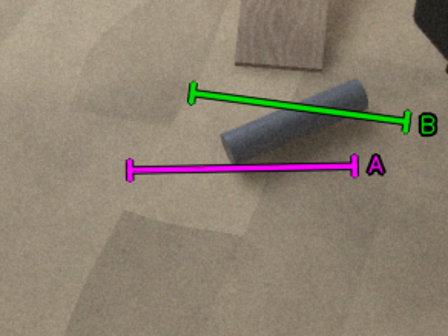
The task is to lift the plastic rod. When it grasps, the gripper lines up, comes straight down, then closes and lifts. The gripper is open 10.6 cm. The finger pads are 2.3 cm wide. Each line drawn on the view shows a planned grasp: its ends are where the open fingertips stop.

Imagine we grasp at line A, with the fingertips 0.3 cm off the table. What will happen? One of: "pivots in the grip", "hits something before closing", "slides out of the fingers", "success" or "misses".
slides out of the fingers
